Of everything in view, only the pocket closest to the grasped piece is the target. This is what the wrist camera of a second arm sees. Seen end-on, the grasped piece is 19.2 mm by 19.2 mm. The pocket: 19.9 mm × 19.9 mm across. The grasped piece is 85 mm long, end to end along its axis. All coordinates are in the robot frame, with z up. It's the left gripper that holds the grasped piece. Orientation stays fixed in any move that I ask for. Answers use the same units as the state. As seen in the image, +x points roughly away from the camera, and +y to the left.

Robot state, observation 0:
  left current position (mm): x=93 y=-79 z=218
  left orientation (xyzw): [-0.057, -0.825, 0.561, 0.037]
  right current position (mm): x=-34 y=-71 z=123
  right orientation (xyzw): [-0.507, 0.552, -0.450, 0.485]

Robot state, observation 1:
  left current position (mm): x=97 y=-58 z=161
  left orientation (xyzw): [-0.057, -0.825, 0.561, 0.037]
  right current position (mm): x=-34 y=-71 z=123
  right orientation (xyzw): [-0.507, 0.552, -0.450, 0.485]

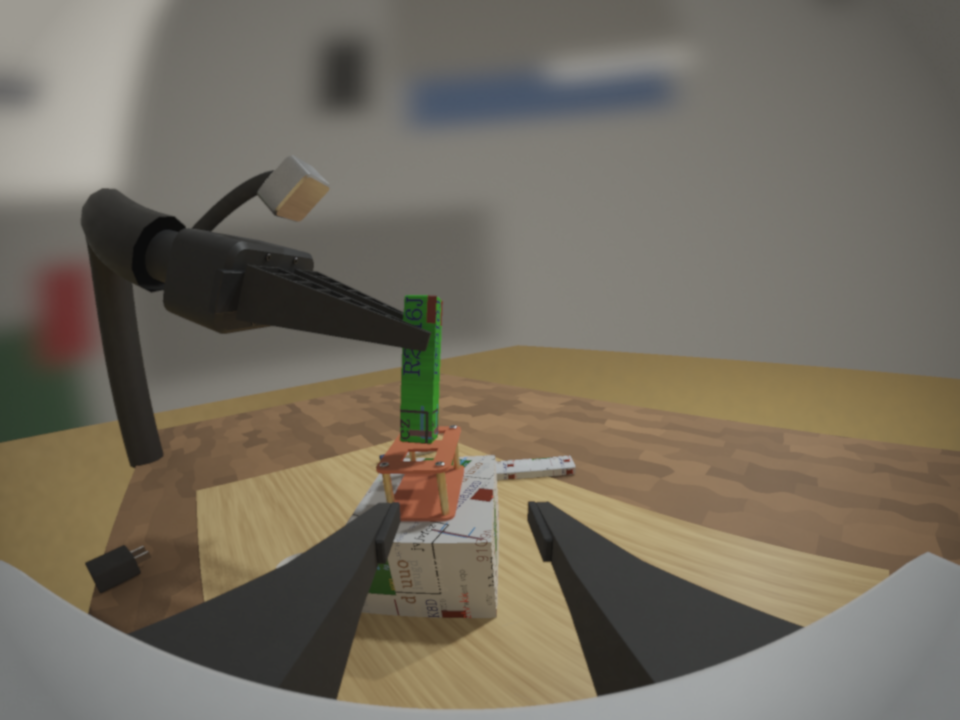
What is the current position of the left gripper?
x=97 y=-58 z=161

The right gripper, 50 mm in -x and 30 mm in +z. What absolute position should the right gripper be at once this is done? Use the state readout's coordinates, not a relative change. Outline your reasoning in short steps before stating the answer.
Now at x=-34 y=-71 z=123
Move by x=-50 y=0 z=30
x: -34 - 50 = -84
y: -71 + 0 = -71
z: 123 + 30 = 153
=> x=-84 y=-71 z=153
